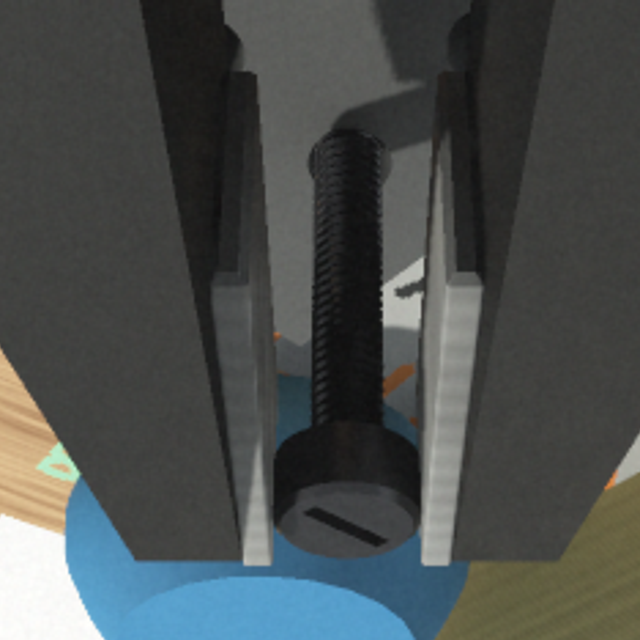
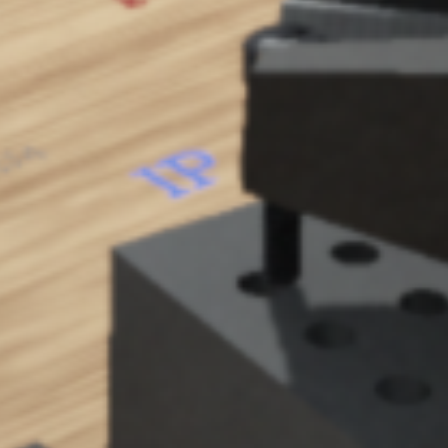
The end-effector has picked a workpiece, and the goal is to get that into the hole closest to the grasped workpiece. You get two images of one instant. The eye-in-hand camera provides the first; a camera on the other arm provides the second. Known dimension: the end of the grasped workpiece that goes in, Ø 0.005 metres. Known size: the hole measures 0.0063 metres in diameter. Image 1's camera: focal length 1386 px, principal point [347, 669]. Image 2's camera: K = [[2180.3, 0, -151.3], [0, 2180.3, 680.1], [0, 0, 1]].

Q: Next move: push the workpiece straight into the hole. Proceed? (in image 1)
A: No. Swing the workpiece's rear end 3.4 deg toward the camera, pivoting on its tip. Shift the workpiece 0.002 m away from the camera. Then push it straight in.
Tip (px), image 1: [348, 150]
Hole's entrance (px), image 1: [350, 164]
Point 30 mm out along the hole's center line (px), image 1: [350, 505]
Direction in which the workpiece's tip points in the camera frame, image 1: [0.00, -0.92, 0.39]
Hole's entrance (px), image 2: [261, 283]
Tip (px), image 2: [281, 277]
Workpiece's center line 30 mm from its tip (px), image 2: [283, 45]
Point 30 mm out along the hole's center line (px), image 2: [277, 55]
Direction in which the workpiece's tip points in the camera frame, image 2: [0.12, 0.77, 0.63]
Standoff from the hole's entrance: 0.001 m
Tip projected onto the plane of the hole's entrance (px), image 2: [280, 285]
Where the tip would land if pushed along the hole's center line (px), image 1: [348, 138]
